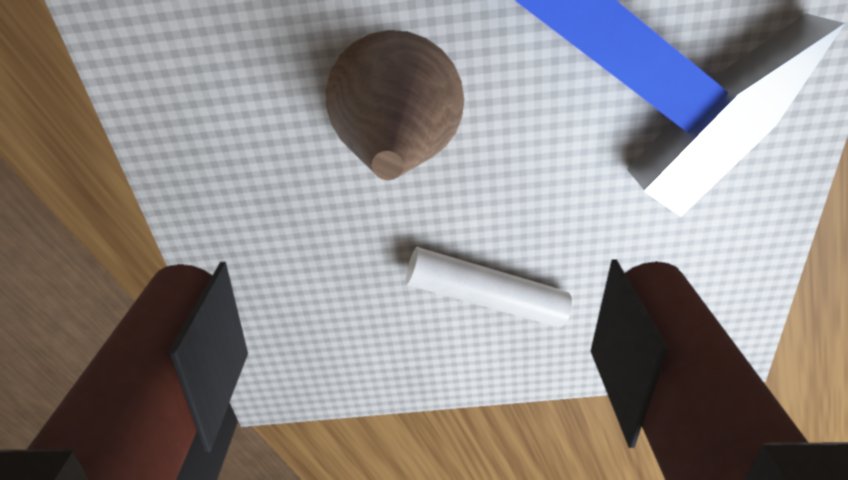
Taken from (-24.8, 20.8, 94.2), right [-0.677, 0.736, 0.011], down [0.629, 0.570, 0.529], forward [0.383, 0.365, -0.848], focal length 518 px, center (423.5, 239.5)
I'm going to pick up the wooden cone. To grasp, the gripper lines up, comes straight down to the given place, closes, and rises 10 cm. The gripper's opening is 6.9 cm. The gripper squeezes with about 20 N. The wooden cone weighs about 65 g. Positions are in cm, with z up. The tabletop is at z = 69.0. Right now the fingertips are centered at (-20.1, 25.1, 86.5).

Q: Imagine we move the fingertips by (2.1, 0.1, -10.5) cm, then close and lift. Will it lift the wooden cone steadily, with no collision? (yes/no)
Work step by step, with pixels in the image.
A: Open fingertips: (290, 165) and (472, 164)
Their height above the table: 7.0 cm
Way in: clear.
The fingers overlap it by 0.5 cm from their tips.
Width at the pads: 1.5 cm
Once gripped, the pads press on it about 20° from head-on.
Weight: about 65 g
Center of mass: (393, 118), 0.0 cm horizontally from the middle of where it's gripped
The pads can hold that.
Answer: yes
